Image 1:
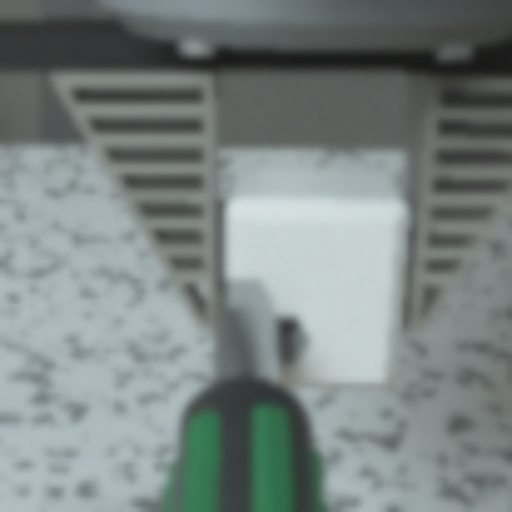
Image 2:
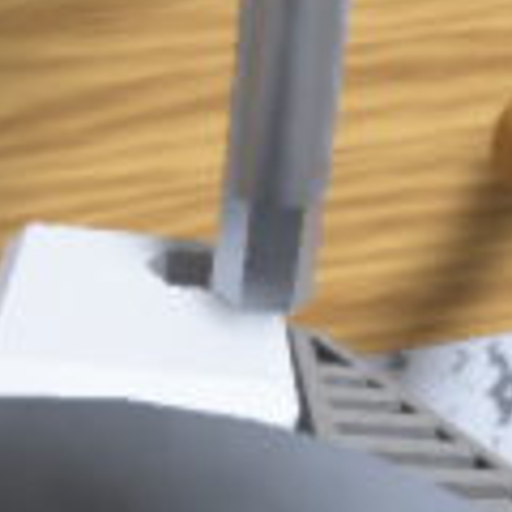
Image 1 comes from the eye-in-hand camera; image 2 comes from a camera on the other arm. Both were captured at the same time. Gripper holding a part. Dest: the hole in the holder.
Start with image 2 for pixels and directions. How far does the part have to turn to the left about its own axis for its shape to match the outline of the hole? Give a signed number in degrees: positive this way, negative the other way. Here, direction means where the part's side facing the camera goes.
0

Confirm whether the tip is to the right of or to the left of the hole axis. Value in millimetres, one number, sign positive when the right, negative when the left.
6.3

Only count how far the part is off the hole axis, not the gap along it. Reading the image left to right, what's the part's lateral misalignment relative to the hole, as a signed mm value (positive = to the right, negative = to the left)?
+6.3 mm

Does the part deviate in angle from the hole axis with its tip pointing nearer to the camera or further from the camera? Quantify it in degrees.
nearer, 2°

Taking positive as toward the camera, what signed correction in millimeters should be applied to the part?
-7.3 mm

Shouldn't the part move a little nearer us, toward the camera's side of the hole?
No
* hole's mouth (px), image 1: [280, 340]
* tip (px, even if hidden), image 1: [244, 298]
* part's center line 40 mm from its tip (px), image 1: [245, 458]
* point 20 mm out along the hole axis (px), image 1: [283, 409]
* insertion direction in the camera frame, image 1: [0.05, -0.42, 0.91]
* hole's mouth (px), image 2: [194, 269]
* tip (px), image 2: [260, 298]
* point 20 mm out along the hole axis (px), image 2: [217, 62]
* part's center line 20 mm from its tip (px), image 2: [287, 74]
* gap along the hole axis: 1.3 mm
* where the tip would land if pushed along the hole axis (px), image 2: [258, 311]
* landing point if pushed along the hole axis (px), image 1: [244, 294]
